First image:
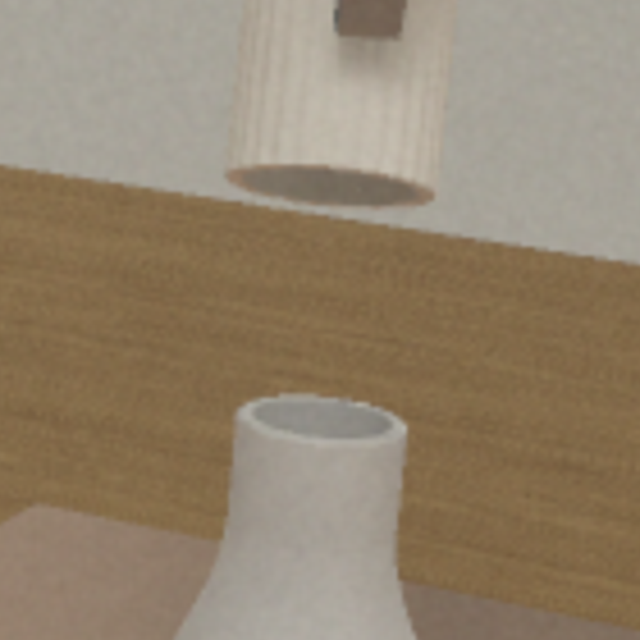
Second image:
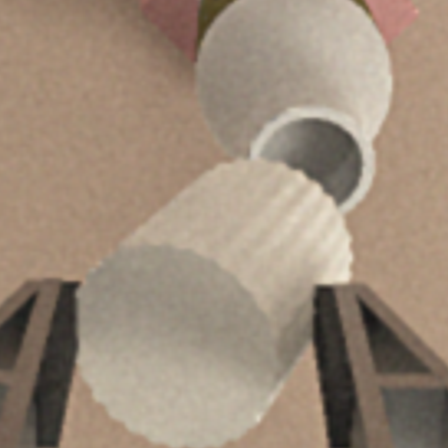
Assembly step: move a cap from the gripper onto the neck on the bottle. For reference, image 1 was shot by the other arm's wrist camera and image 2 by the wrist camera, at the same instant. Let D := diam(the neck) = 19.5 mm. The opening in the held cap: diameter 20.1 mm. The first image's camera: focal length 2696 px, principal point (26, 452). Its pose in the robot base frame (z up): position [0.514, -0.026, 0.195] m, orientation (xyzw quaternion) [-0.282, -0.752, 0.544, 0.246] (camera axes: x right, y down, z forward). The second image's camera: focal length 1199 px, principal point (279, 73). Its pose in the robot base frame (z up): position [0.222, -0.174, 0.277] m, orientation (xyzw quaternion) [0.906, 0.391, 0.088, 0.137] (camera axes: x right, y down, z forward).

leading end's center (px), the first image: (330, 187)
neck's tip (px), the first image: (322, 418)
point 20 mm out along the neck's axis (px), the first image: (339, 246)
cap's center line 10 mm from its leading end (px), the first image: (339, 101)
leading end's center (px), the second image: (261, 246)
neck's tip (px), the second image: (310, 167)
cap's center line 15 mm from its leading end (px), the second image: (219, 293)
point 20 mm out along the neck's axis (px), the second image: (321, 224)
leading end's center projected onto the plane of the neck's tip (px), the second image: (255, 170)
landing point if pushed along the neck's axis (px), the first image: (309, 398)

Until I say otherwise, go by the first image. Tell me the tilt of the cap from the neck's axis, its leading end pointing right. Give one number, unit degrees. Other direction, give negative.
-1

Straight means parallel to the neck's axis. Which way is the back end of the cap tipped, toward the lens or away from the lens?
Away from the lens

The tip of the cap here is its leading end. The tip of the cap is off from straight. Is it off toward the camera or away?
toward

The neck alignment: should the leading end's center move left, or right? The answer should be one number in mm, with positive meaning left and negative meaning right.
-2

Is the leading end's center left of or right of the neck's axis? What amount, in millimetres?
2 mm left

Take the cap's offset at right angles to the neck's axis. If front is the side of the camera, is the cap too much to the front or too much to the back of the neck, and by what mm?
Too much to the back, 8 mm.

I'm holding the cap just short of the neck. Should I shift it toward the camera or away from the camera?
I should shift it toward the camera.

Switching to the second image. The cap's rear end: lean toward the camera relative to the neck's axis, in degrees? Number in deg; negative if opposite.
7
